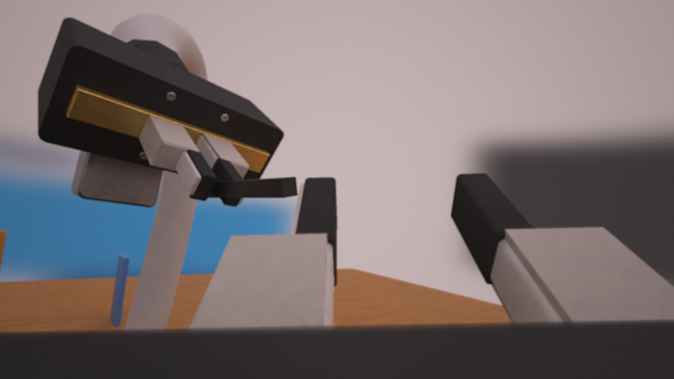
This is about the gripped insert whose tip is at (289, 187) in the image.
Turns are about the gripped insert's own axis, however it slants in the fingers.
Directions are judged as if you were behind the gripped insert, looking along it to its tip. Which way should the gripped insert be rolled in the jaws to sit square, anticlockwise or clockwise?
anticlockwise
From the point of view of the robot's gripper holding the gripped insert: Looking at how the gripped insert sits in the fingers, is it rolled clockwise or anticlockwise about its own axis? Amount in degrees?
clockwise, 18 degrees
